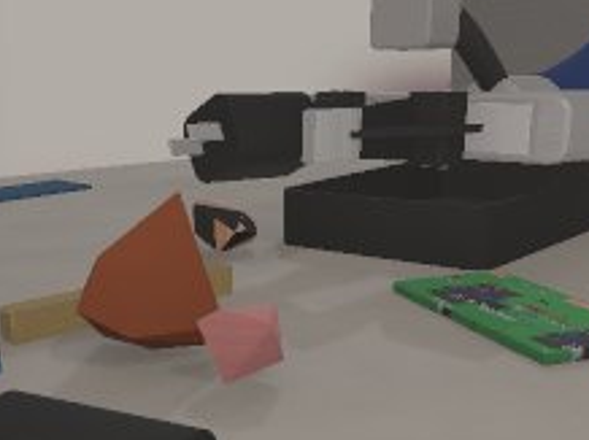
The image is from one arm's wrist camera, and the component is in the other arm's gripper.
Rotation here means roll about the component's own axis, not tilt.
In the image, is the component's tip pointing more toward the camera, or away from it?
toward
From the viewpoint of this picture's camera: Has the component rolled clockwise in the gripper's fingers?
no
